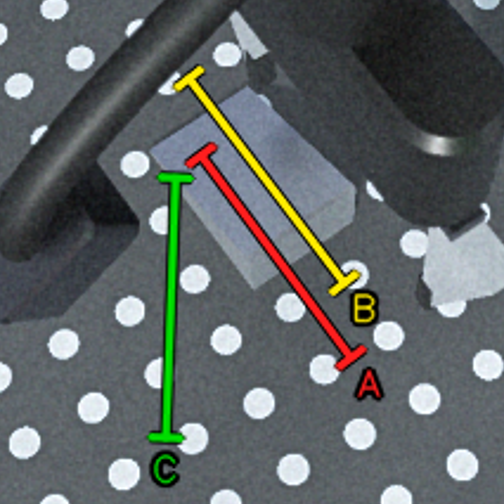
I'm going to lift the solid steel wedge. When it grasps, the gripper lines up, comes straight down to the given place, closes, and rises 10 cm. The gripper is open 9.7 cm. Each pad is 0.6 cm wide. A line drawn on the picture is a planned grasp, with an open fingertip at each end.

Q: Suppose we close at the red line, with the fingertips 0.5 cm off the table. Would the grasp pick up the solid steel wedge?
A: No.
